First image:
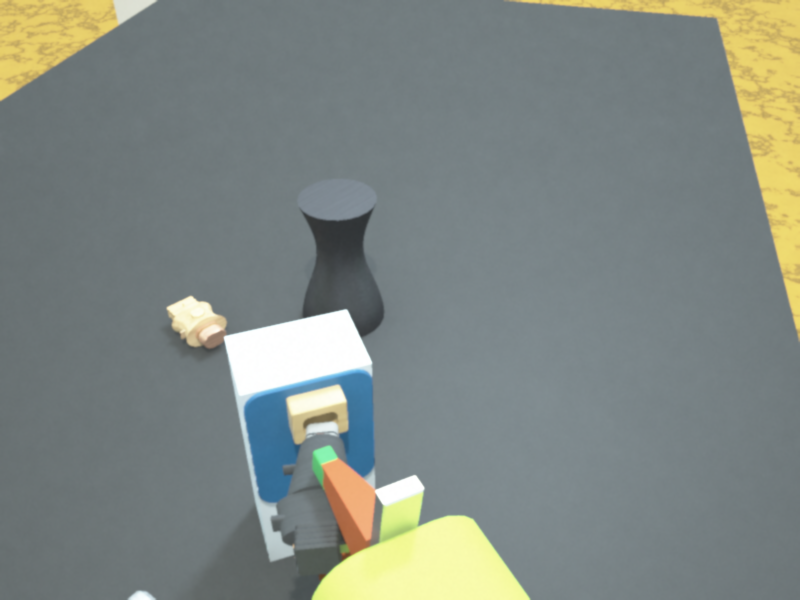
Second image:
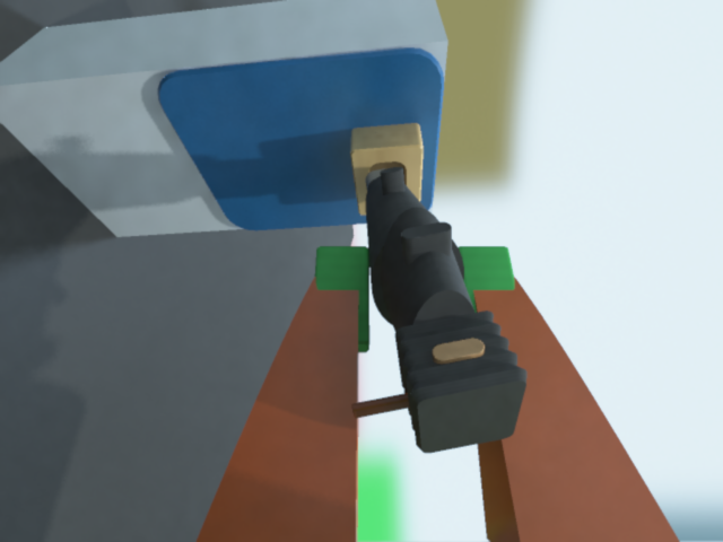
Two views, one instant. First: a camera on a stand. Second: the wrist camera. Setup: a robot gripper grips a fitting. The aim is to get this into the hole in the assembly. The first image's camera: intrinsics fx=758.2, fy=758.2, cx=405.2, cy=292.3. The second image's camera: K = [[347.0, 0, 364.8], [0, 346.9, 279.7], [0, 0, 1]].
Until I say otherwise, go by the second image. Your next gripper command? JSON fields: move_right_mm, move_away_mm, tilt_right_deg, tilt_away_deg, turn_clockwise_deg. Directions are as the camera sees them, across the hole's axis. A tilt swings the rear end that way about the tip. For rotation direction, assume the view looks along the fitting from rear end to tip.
{"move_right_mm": 1.6, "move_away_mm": 0.1, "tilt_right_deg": -8, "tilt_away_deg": 16, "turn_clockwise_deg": 2}
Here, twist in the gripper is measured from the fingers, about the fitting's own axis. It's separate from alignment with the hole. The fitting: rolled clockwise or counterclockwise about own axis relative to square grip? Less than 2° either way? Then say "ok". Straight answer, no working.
Counterclockwise
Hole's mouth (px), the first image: (320, 423)
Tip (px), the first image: (322, 430)
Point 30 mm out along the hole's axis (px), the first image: (341, 479)
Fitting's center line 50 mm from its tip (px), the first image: (319, 524)
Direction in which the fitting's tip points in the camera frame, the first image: [-0.07, -0.50, 0.87]
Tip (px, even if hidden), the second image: (382, 191)
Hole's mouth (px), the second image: (388, 184)
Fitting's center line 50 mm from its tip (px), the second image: (433, 325)
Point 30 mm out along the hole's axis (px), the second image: (393, 273)
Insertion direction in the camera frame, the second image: [0.00, -0.82, 0.57]
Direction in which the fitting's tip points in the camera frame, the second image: [-0.12, -0.63, 0.77]
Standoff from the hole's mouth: 2.6 mm
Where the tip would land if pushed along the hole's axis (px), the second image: (382, 184)
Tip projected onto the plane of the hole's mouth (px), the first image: (320, 425)
